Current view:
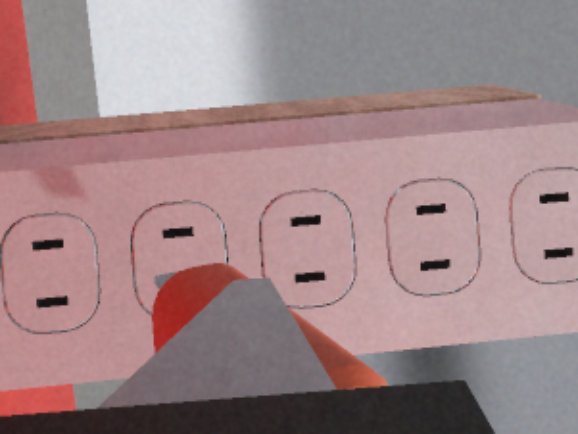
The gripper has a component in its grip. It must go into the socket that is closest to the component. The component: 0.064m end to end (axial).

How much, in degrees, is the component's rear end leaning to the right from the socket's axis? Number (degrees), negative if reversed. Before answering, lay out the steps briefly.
Tip at (173, 310)
10 mm back along its center line: (189, 328)
If it were straight, that would be at (169, 331)
The difference has a component of 19.2 px to the right
At about 5.81 px/mm, that's 19.2 / 5.81 = 3.3 mm
Its rear end leans asin(3.3 / 10) = 19° that way, so its tip points to the left
Answer: 19

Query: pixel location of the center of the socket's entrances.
(180, 261)

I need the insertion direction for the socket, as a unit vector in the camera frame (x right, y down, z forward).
[-0.06, 0.00, 1.00]

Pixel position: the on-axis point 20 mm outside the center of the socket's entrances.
(175, 291)

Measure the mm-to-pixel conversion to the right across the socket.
4.5

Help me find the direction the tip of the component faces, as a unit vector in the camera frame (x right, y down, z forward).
[-0.39, 0.02, 0.92]

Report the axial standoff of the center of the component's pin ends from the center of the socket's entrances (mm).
30.6

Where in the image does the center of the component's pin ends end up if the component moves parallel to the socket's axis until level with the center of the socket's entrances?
(180, 261)

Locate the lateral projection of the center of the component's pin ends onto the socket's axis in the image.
(172, 310)
